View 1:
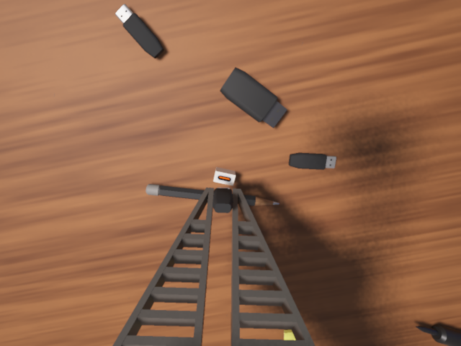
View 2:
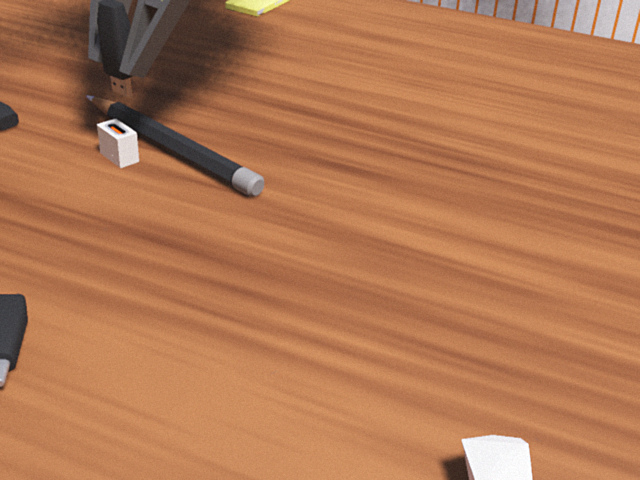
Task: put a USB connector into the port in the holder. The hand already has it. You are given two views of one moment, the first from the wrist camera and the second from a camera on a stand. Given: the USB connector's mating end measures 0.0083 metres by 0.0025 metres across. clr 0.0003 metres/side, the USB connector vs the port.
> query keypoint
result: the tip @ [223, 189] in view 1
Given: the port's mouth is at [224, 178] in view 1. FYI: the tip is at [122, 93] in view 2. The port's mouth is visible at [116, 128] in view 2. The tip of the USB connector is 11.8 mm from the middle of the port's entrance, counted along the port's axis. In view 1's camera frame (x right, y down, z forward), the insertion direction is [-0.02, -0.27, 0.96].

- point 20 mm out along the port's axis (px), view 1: [224, 188]
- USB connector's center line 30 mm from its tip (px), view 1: [222, 208]
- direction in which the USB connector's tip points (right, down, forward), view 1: [-0.02, -0.24, 0.97]
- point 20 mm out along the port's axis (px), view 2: [111, 72]
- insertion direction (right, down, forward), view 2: [-0.04, 0.83, 0.56]
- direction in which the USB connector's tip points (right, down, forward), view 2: [-0.02, 0.81, 0.58]
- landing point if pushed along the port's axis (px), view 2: [125, 125]
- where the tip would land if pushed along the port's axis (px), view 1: [223, 183]

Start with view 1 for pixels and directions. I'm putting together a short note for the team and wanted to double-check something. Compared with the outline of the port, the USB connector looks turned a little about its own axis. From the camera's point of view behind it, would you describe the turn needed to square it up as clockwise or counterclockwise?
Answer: Clockwise

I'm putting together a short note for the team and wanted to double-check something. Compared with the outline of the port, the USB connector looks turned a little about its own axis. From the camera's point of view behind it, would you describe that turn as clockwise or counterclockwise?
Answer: Counterclockwise

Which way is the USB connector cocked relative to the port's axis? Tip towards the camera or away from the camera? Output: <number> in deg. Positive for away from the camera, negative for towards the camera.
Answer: 2

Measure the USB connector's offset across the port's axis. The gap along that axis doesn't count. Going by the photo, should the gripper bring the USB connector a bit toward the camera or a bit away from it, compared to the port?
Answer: A bit toward the camera, 3 mm.

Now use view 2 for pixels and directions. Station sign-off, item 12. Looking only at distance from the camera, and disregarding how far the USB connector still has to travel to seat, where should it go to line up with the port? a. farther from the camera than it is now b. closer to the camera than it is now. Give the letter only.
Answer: b

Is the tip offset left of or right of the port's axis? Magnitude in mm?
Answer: right, 3 mm

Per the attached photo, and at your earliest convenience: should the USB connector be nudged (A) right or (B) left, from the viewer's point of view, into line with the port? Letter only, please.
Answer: B
